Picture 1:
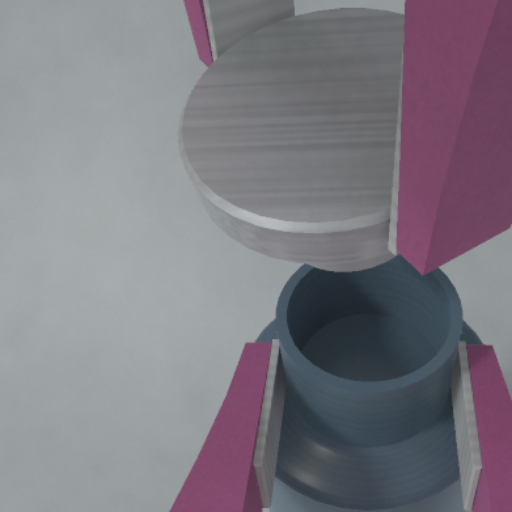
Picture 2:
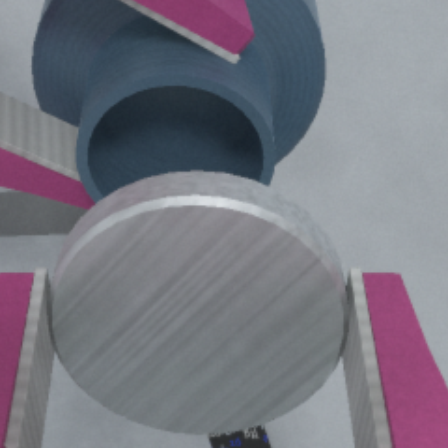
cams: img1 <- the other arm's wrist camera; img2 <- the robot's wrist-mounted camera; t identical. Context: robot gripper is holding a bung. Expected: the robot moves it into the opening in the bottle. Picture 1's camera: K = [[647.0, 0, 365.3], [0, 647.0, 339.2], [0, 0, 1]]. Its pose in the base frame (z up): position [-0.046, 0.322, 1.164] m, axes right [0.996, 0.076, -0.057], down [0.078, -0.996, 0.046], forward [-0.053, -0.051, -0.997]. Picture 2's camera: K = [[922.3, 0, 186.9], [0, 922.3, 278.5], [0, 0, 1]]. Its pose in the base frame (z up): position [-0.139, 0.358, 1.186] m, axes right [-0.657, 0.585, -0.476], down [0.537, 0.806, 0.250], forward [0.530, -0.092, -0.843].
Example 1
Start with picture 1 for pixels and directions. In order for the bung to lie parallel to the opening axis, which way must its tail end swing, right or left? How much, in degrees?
right, 6°
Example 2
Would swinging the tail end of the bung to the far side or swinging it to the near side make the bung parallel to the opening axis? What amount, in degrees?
far side, 6°
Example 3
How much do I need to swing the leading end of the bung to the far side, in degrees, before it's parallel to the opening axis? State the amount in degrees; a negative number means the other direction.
-6
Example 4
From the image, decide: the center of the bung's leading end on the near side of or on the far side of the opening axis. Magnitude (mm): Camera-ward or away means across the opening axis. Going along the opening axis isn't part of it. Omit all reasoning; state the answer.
far side, 3.8 mm
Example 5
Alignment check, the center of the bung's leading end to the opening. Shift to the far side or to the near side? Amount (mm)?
near side, 3.8 mm
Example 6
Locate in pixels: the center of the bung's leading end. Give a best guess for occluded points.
(349, 209)
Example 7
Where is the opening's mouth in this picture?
(369, 311)
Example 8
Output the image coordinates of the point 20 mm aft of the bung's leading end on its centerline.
(334, 125)
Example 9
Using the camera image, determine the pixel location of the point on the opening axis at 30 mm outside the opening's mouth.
(370, 205)
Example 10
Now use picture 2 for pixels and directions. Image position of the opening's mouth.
(175, 161)
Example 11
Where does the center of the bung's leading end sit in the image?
(201, 244)
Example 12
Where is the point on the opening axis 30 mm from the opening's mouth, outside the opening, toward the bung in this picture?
(171, 265)
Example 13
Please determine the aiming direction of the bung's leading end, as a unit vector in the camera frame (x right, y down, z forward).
[0.04, -0.58, 0.81]
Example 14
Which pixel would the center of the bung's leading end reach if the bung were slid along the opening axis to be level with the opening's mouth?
(201, 158)
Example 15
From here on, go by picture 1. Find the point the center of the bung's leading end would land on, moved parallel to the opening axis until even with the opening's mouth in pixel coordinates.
(352, 297)
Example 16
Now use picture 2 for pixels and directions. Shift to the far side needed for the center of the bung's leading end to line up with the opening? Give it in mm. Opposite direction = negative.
0.9
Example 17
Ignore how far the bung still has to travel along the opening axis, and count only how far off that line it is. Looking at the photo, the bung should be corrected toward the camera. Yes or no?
No
